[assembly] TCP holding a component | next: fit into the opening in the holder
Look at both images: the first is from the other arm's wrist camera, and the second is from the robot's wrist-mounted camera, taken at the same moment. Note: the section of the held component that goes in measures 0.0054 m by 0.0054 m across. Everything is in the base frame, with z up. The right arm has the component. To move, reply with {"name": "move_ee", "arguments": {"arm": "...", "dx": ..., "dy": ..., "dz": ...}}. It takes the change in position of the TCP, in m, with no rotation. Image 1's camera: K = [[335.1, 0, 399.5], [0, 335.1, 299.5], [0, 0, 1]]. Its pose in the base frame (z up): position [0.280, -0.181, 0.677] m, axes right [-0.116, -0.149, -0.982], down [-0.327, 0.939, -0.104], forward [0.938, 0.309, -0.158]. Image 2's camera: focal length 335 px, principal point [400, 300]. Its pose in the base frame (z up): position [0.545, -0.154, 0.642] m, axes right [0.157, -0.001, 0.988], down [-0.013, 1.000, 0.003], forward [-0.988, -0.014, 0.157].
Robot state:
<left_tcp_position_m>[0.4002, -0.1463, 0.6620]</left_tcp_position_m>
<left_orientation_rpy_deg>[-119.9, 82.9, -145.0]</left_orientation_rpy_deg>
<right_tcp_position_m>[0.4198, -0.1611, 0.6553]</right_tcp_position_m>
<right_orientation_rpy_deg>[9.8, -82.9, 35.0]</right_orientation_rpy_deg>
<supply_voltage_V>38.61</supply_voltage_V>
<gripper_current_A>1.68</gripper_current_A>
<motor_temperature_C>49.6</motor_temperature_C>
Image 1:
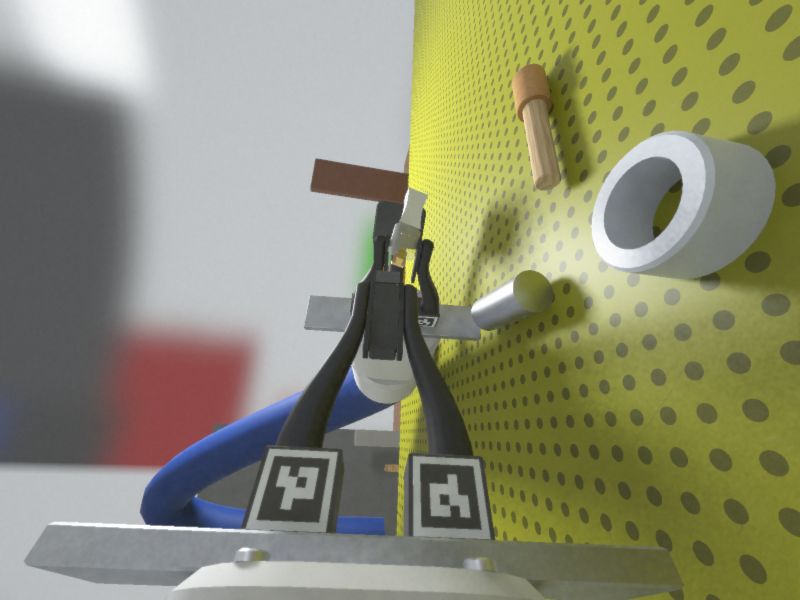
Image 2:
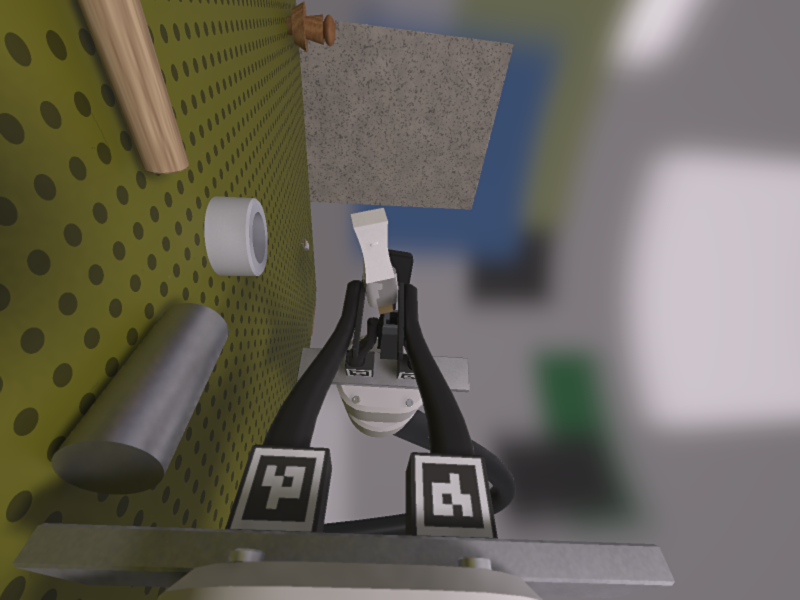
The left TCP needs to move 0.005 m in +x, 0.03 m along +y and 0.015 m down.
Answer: {"name": "move_ee", "arguments": {"arm": "left", "dx": 0.0050, "dy": 0.0300, "dz": -0.0150}}

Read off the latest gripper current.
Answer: 1.68 A
